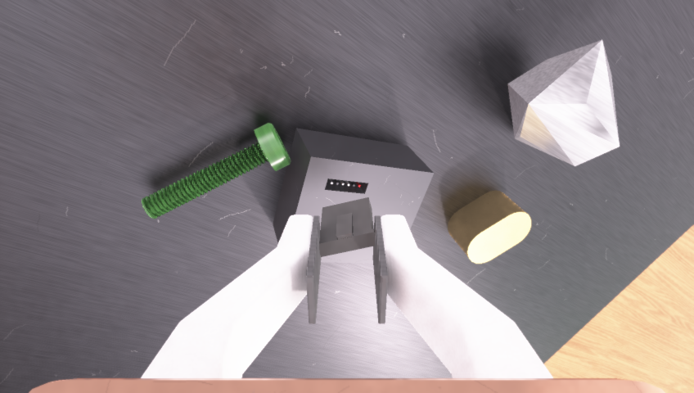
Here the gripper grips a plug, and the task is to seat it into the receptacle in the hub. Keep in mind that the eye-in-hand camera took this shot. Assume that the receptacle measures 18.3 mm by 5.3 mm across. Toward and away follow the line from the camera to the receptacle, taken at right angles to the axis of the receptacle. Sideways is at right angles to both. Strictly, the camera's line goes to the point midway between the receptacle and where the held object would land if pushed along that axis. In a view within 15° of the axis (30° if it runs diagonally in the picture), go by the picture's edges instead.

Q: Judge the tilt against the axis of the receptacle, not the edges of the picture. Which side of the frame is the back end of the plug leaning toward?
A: Left
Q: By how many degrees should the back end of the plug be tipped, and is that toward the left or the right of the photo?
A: 14.2°, toward the right.
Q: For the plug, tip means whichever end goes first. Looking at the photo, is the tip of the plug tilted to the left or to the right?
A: To the right.
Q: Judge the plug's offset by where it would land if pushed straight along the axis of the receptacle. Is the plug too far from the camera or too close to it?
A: Too close to the camera, by 2.6 mm.
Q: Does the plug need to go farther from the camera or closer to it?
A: Farther from the camera, by 2.6 mm.
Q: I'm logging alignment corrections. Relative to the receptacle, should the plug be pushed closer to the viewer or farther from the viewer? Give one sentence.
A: It should be pushed farther from the viewer.
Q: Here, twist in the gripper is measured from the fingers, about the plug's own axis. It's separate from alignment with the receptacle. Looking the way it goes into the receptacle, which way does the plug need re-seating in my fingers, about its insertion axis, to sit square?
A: Clockwise
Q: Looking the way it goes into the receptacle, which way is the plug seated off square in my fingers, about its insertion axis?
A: Counterclockwise
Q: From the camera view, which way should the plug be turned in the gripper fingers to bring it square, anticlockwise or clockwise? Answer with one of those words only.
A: clockwise
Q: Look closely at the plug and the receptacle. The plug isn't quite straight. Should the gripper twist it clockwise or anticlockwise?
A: clockwise
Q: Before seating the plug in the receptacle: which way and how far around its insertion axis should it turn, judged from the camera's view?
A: clockwise 31.0°
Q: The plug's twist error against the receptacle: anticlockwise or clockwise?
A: The twist error is anticlockwise.
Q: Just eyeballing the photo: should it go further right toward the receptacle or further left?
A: It should go further right.
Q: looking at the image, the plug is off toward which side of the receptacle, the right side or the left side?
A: the left side
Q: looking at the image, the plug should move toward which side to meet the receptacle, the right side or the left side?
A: the right side
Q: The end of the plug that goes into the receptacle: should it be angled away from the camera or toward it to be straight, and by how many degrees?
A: Toward the camera, 10.7°
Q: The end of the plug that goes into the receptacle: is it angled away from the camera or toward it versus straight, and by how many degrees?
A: Away from the camera, 10.7°
